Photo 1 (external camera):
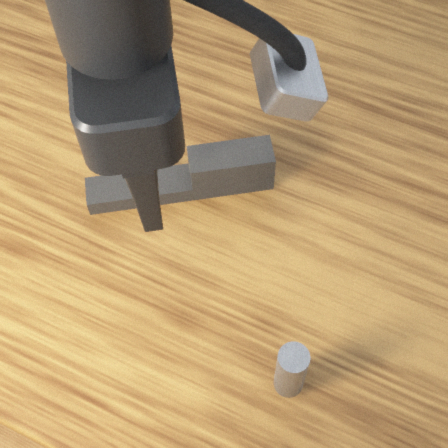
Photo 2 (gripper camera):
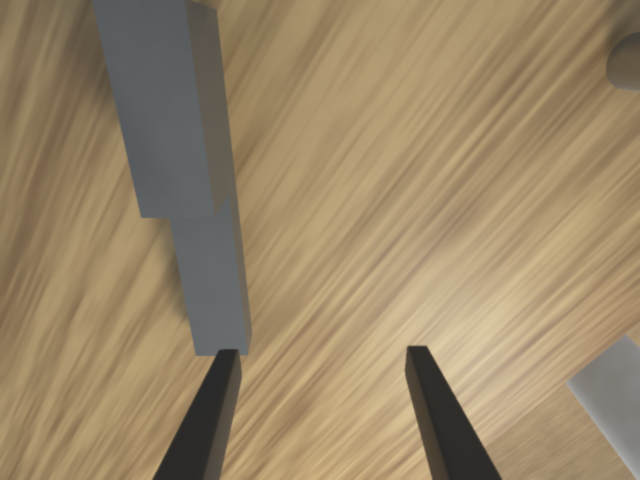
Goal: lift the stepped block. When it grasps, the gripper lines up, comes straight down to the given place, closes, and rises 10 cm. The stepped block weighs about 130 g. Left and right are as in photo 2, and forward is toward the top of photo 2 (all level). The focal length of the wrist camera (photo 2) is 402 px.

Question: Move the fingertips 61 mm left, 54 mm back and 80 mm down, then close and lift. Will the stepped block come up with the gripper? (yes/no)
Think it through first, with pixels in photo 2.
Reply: Open fingertips: (166, 336) and (262, 334)
Their height above the table: 8 mm
Way in: clear.
The fingers overlap it by 10 mm from their tips.
Width at the pads: 28 mm
Once gripped, the pads press on it head-on.
Weight: about 130 g
Center of mass: (193, 175), 98 mm horizontally from the middle of where it's gripped
The pads can hold that.
Answer: yes

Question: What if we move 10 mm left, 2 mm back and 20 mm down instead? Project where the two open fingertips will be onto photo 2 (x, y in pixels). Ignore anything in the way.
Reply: (223, 328) and (368, 326)

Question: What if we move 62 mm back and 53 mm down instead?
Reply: (268, 381) and (374, 379)

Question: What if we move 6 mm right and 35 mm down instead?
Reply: (269, 301) and (402, 298)

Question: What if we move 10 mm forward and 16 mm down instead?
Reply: (245, 309) and (399, 306)

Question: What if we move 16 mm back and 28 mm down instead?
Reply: (255, 343) and (388, 340)

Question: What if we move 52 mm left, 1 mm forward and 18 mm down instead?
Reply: (109, 325) and (257, 323)

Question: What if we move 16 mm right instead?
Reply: (288, 361) and (453, 358)
